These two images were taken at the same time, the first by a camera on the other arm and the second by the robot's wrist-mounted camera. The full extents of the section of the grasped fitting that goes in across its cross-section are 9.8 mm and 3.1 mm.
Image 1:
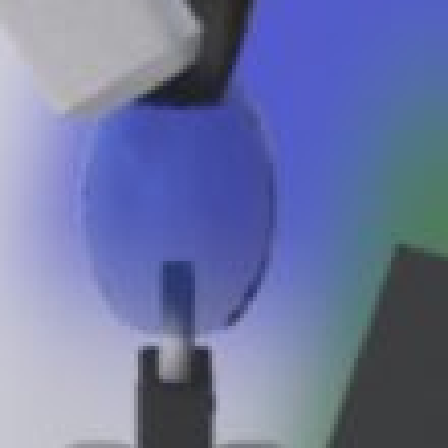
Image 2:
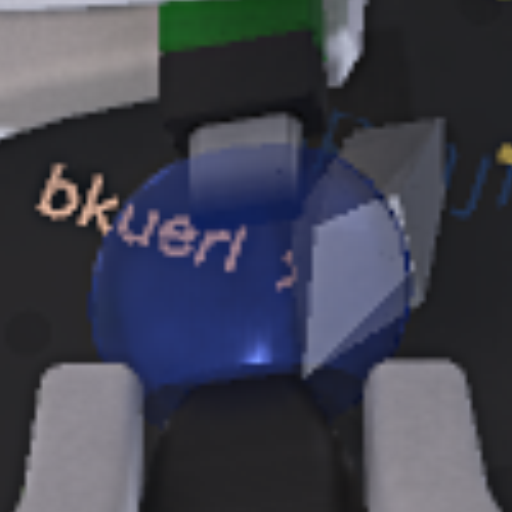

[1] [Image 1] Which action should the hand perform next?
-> It's lined up and straight, so push it straight in.
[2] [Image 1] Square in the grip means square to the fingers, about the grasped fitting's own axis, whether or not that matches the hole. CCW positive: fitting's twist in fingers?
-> +15°
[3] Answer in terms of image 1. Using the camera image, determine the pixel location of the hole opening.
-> [175, 368]
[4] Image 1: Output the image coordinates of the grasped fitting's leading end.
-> [176, 366]
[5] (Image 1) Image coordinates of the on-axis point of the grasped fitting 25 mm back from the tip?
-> [179, 97]
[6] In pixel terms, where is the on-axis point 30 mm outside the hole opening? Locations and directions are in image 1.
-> [175, 42]
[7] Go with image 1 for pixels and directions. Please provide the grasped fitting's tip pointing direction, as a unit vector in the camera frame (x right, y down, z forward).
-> [-0.01, 0.98, 0.19]
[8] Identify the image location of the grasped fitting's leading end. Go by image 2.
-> [245, 129]
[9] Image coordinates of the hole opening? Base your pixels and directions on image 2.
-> [245, 127]
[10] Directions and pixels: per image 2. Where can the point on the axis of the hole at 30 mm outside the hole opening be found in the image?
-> [253, 448]
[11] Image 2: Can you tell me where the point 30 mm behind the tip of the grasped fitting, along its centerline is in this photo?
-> [254, 451]
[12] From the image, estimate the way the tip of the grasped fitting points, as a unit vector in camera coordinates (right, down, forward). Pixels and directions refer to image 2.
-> [-0.03, -0.78, 0.62]
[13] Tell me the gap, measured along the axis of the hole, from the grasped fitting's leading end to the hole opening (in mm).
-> 0.2 mm
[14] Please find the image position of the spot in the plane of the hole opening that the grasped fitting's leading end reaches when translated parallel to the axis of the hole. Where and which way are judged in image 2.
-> [245, 127]
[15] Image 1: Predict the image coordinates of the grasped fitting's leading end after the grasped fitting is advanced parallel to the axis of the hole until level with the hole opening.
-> [176, 368]
